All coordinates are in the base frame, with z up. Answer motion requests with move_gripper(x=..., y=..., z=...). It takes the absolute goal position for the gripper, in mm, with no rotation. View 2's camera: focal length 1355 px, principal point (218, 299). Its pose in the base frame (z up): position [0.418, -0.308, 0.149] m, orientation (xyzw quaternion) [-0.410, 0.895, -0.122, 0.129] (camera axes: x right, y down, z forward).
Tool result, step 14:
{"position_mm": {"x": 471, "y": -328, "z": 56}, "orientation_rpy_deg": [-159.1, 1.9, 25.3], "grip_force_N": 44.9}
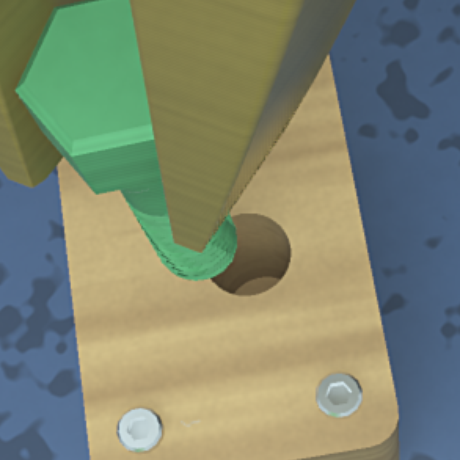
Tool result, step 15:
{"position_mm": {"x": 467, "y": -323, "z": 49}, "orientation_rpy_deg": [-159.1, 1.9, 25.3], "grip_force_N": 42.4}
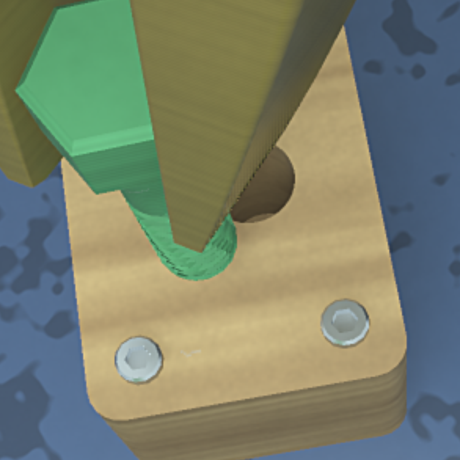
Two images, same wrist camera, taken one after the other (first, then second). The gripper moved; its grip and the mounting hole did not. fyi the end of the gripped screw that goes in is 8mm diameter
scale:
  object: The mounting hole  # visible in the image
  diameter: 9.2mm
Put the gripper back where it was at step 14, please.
move_gripper(x=471, y=-328, z=56)
